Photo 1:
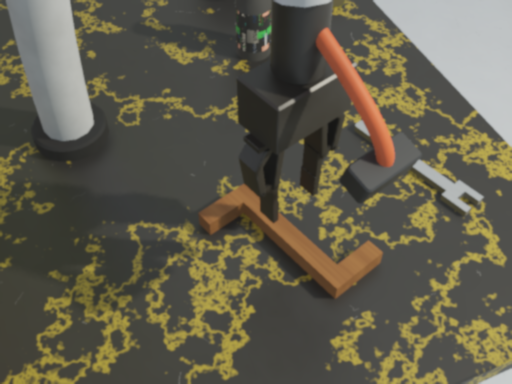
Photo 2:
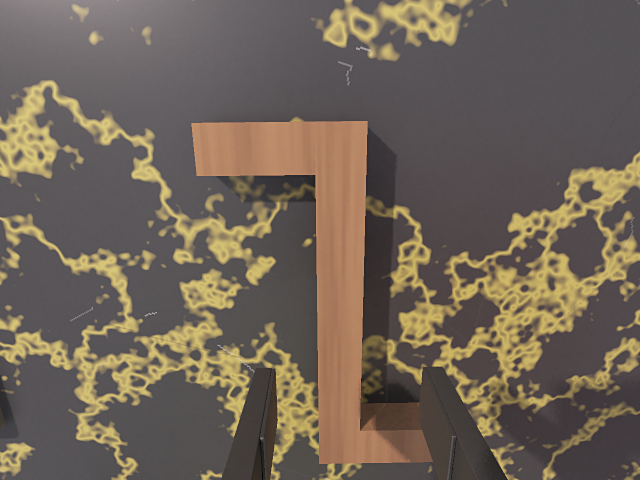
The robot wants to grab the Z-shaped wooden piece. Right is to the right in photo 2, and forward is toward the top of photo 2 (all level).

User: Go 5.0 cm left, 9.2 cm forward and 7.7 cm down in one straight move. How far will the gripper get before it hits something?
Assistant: About 8.2 cm
